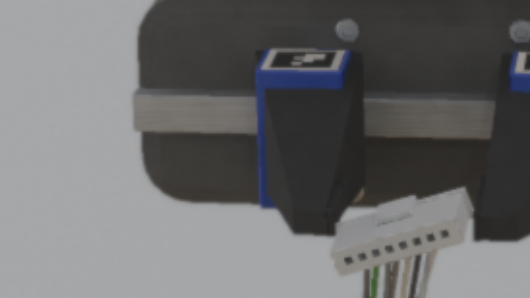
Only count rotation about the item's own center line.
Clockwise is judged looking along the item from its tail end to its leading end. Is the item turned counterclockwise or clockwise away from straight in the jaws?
Clockwise
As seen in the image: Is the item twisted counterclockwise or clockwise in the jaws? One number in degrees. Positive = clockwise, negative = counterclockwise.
-19
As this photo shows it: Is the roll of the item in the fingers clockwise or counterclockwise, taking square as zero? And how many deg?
19 degrees counterclockwise
